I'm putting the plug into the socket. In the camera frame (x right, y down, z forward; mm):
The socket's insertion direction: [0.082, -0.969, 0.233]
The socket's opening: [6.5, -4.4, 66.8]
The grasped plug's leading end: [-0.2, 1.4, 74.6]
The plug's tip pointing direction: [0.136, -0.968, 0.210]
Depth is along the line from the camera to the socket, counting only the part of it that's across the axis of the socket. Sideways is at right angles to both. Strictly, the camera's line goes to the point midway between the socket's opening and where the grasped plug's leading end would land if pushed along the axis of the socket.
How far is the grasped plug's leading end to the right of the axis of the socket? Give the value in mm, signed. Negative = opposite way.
-6.6
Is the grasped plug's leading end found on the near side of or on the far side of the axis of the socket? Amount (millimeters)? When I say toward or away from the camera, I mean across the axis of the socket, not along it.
far side, 8.8 mm
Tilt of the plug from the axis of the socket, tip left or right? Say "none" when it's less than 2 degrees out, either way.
right
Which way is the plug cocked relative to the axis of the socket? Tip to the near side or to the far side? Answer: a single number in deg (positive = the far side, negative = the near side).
-1
